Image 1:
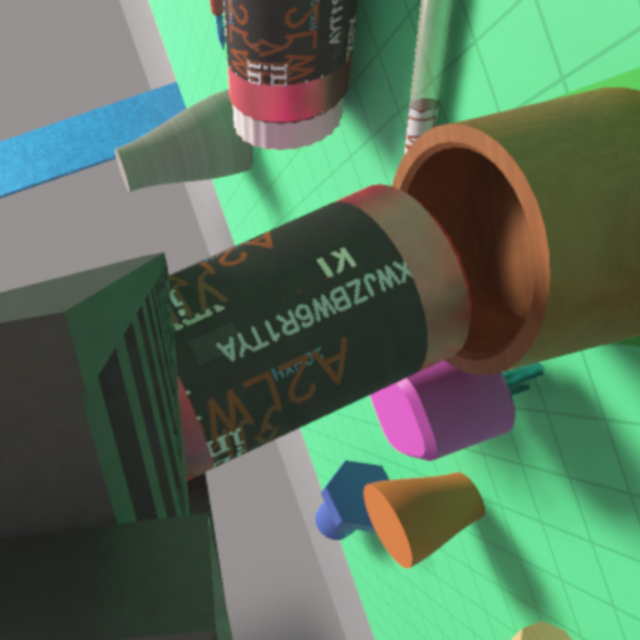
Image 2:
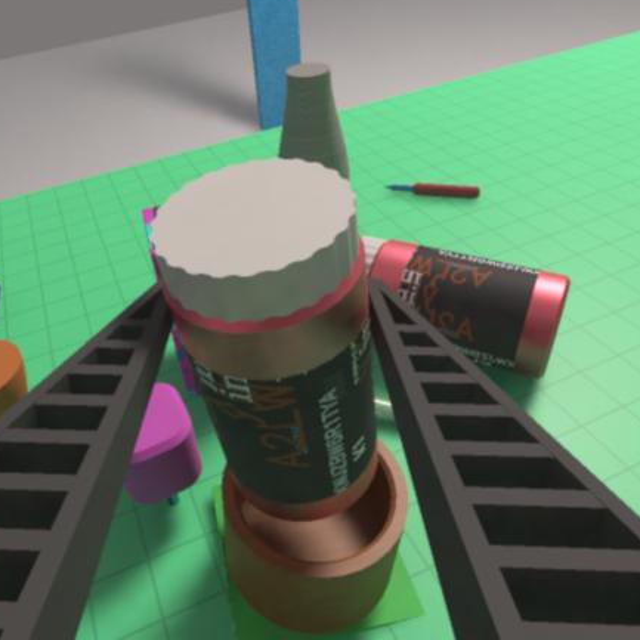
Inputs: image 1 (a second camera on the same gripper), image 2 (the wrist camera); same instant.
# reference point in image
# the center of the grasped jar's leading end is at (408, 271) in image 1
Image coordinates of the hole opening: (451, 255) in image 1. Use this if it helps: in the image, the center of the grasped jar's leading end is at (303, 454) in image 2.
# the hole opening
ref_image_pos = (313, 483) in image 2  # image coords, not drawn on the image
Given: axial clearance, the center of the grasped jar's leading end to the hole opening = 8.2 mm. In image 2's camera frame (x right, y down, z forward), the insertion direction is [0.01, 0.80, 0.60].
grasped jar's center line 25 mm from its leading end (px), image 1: (321, 311)
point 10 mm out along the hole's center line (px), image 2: (315, 465)
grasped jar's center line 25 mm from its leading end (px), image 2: (293, 407)
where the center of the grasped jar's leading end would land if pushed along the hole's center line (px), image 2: (302, 469)
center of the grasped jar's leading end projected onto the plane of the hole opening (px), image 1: (438, 264)
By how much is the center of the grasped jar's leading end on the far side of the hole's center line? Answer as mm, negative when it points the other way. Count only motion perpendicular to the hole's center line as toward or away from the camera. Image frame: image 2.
+5.1
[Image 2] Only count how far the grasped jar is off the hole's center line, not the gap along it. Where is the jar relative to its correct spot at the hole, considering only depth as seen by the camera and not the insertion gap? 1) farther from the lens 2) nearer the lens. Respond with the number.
1
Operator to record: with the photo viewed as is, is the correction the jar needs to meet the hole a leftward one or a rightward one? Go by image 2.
Rightward
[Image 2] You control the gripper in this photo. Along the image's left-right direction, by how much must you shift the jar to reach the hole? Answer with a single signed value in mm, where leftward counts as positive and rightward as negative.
-4.2 mm
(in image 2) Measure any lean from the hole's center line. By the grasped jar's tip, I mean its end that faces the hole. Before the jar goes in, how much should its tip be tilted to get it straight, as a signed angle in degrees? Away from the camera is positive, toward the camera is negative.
-5°
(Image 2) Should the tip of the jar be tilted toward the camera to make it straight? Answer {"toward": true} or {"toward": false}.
{"toward": true}
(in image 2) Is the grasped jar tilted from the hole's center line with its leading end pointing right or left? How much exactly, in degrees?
9° right
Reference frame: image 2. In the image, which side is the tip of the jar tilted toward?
Right
